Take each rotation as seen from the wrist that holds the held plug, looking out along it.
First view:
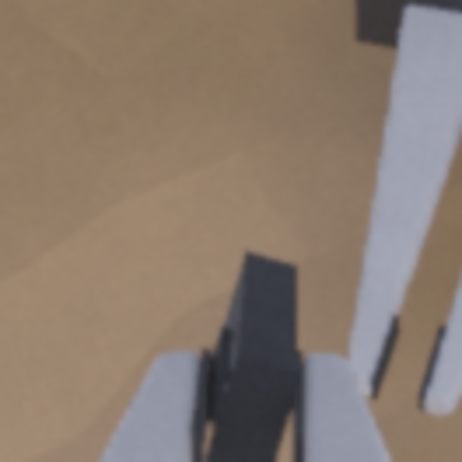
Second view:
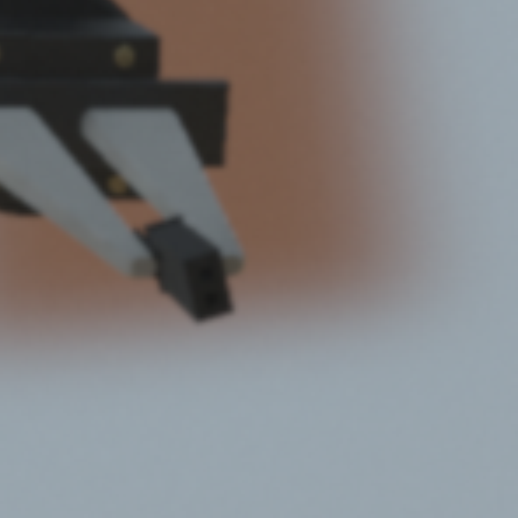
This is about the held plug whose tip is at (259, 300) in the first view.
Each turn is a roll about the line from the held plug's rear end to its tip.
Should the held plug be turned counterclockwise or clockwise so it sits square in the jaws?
Counterclockwise
